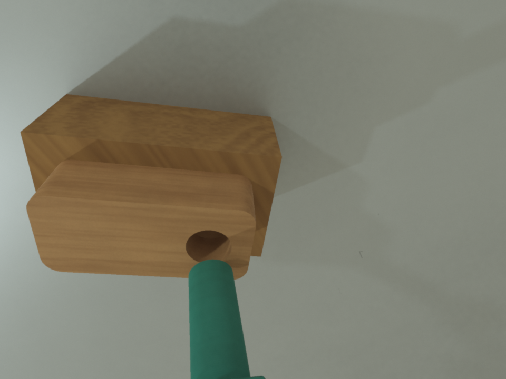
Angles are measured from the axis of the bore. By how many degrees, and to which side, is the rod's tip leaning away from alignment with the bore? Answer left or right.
6 degrees, left
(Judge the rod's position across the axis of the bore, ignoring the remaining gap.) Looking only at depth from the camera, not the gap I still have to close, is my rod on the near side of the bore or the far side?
It's on the far side.
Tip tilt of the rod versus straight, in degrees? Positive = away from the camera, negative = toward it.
+2°
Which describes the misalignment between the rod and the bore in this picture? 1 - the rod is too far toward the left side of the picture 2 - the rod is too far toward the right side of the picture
2
